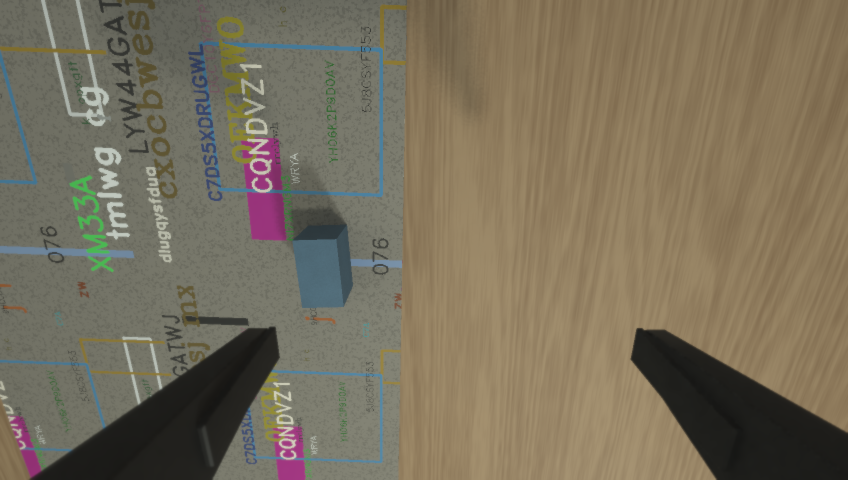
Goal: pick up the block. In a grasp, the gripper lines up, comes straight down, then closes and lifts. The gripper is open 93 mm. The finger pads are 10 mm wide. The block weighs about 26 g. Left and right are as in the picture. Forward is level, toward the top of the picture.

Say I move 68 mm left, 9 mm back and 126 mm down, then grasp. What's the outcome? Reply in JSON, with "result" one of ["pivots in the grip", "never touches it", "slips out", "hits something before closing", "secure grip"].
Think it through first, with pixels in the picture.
Open fingertips: [244, 233] and [403, 233]
Their height above the table: 15 mm
Way in: clear.
The fingers overlap it by 14 mm from their tips.
Width at the pads: 23 mm
Once gripped, the pads press on it head-on.
Weight: about 26 g
Center of mass: [325, 265], 19 mm horizontally from the middle of where it's gripped
The pads can hold that.
Answer: {"result": "secure grip"}
